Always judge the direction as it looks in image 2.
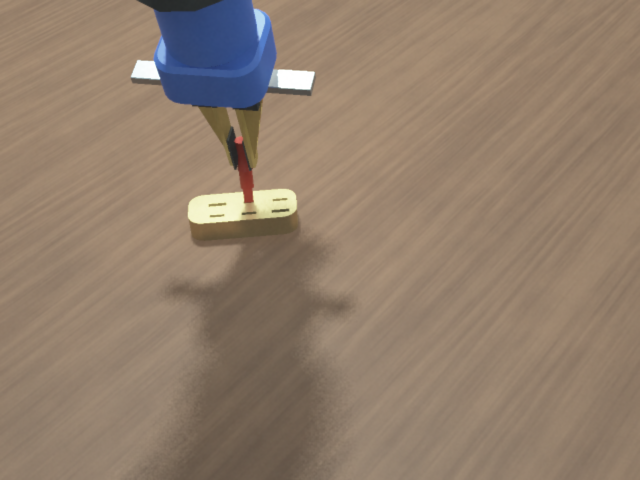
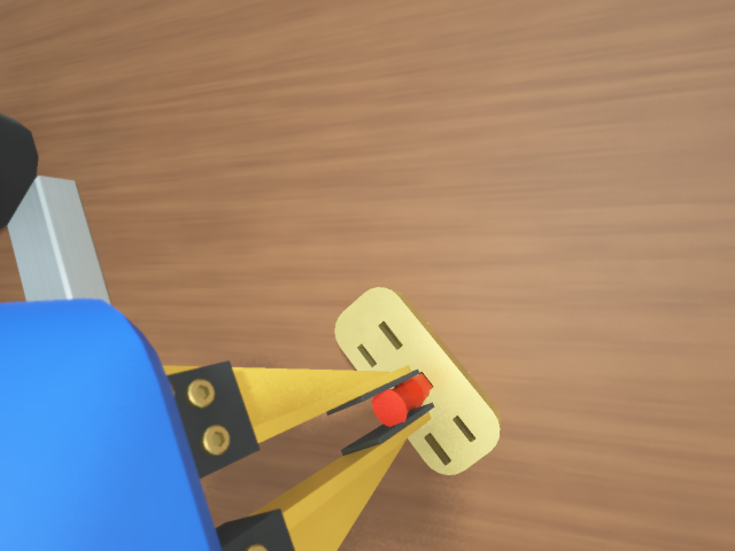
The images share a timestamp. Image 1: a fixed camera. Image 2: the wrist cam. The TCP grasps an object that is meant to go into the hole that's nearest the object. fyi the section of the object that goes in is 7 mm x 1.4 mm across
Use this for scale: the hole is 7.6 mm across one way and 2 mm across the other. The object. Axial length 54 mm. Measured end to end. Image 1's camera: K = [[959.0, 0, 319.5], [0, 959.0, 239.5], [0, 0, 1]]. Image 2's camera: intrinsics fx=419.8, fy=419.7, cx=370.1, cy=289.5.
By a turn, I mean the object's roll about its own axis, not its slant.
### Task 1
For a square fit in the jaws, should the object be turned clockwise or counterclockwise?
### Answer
Clockwise
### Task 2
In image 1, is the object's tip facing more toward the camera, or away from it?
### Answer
Away
